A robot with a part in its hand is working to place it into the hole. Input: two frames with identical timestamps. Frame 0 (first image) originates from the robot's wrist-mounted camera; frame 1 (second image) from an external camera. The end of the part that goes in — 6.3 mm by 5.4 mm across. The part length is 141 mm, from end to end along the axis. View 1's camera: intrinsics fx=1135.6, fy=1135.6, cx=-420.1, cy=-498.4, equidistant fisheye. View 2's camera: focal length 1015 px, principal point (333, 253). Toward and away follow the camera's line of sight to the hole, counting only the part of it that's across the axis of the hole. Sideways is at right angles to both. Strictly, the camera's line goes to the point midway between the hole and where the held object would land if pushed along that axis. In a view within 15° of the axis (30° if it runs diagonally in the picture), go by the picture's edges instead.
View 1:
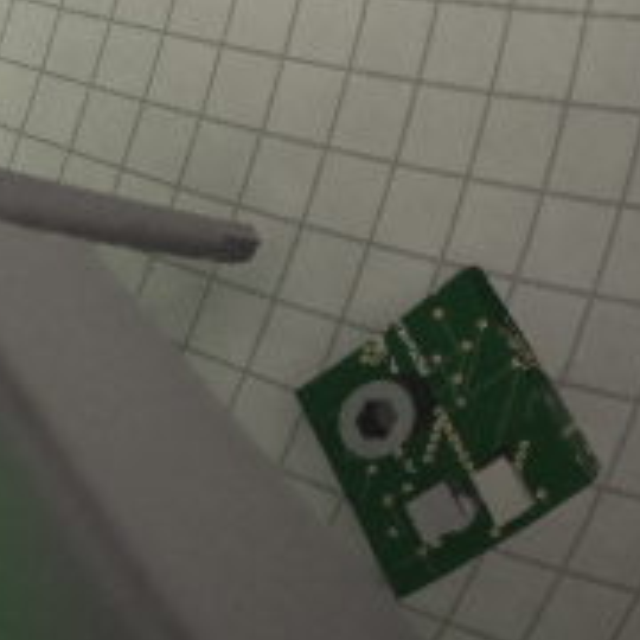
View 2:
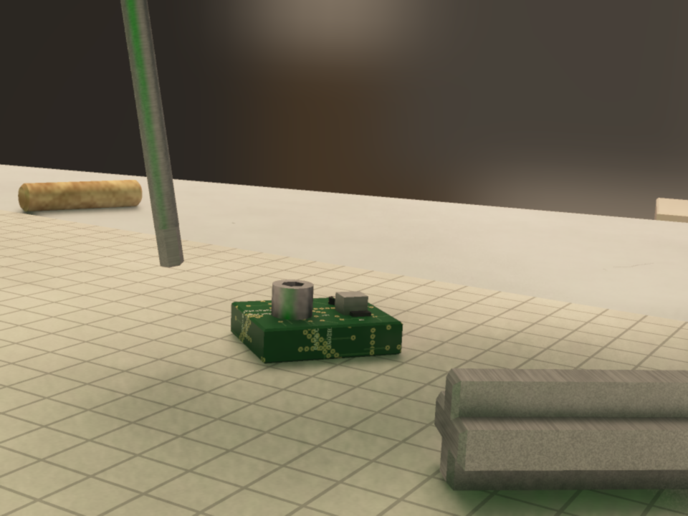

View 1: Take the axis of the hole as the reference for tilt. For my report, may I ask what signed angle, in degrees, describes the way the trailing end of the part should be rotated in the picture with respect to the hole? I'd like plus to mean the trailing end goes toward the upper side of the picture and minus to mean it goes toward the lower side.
-9°
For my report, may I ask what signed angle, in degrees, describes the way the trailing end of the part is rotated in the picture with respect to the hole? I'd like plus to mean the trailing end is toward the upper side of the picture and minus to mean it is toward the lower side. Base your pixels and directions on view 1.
+9°
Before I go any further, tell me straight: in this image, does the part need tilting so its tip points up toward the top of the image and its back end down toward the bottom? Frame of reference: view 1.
Yes
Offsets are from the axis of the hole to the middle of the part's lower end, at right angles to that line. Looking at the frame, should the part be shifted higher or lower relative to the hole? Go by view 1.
Lower
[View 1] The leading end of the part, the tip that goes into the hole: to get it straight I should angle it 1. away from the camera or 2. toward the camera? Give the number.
1
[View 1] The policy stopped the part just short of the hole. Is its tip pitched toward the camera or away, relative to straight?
Its tip is pitched toward the camera.
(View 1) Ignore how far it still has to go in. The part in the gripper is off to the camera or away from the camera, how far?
Away from the camera, 14 mm.
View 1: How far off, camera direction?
14 mm too far from the camera.
